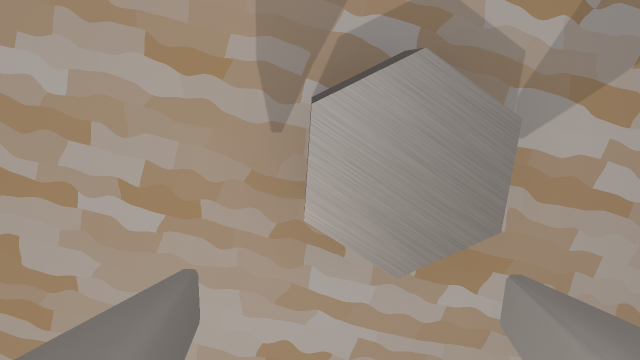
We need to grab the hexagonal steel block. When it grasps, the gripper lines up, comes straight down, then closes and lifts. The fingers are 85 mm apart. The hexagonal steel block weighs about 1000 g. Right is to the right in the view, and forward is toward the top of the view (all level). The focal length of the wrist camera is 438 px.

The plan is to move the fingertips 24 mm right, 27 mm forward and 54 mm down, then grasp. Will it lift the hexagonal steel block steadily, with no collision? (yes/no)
yes

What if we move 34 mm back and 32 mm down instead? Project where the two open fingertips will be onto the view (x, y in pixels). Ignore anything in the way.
(227, 334) and (457, 336)

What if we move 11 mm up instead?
(188, 317) and (520, 321)

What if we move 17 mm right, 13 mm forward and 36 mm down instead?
(270, 210) and (510, 214)

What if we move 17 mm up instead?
(182, 331) and (531, 335)

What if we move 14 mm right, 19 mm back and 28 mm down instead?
(261, 304) and (501, 307)

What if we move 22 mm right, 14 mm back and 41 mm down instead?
(288, 274) and (511, 277)

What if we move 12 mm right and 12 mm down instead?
(250, 275) and (526, 279)
